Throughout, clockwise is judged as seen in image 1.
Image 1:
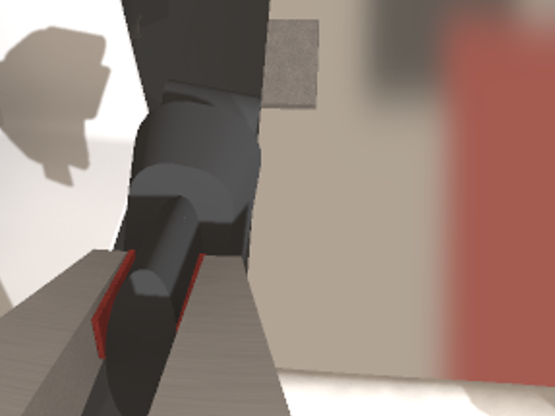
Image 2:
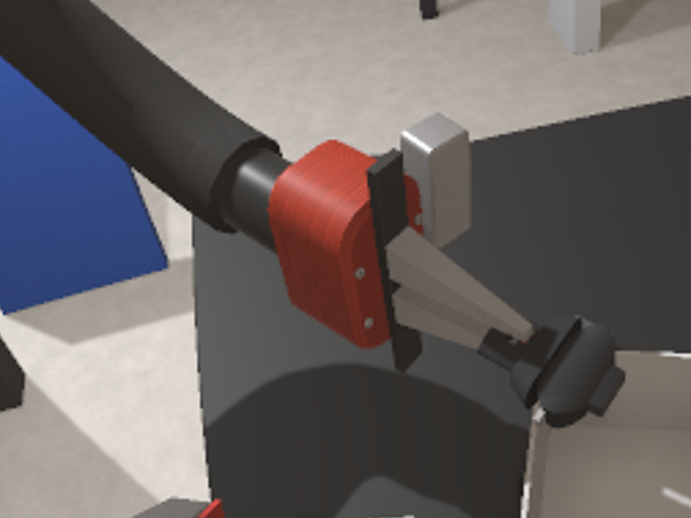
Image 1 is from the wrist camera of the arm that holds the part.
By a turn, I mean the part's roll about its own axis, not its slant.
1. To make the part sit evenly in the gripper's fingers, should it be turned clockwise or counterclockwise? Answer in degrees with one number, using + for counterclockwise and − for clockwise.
+11
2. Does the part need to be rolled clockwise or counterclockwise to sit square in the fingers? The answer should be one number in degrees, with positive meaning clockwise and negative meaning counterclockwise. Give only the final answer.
-11
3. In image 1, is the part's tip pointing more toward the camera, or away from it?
away
